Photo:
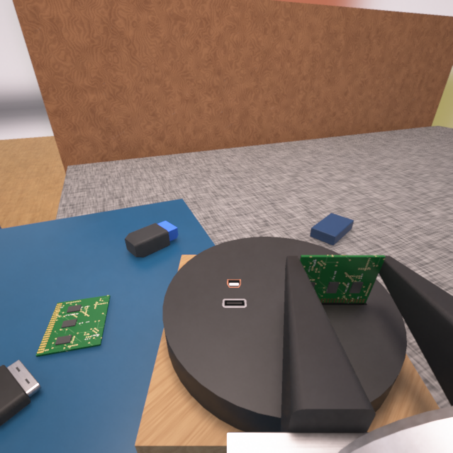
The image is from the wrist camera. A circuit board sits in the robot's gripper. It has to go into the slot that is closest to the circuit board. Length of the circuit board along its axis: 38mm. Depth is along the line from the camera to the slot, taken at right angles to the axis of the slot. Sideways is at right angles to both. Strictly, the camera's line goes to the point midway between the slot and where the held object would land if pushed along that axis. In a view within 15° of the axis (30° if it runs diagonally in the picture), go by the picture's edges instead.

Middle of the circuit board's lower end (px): [328, 301]
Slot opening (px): [328, 303]
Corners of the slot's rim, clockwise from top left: [289, 301], [365, 301], [367, 305], [290, 305]
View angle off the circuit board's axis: 43.9 degrees
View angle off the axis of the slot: 48.0 degrees
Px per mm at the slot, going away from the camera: 1.1
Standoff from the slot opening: 1.1 mm
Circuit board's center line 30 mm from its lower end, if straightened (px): [338, 263]
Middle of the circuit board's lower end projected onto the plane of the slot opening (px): [328, 303]
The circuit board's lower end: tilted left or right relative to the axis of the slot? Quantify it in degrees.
Left, 2.3 degrees
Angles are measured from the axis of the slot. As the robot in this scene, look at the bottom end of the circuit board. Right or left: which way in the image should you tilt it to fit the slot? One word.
right
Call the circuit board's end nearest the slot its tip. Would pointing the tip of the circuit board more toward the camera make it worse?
No
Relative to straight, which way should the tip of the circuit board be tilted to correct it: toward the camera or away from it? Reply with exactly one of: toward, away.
toward
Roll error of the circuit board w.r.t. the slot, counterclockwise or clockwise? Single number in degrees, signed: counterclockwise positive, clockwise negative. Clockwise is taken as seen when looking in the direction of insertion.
0.0
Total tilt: 4.9 degrees
